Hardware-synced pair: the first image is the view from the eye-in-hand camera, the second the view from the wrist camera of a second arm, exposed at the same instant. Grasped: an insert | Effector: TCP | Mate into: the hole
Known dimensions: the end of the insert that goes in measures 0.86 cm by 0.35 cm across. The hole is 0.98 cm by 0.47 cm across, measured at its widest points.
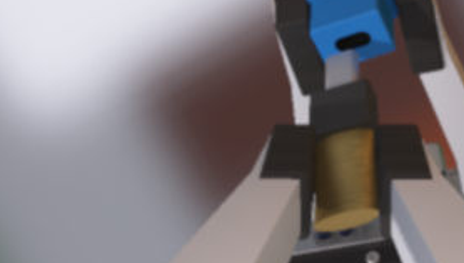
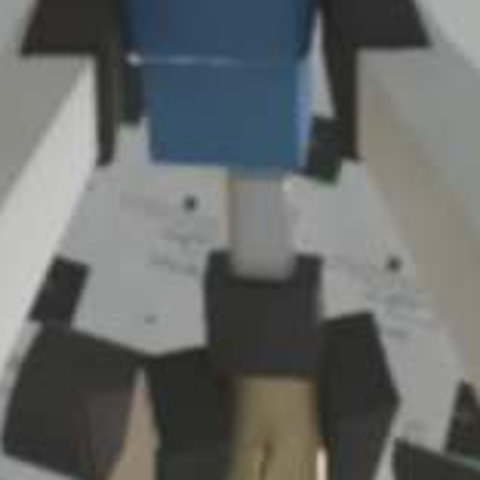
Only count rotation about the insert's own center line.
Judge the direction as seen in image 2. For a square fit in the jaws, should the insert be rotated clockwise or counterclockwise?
Counterclockwise
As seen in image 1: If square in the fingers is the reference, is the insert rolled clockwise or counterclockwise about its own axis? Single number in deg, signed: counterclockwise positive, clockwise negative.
21
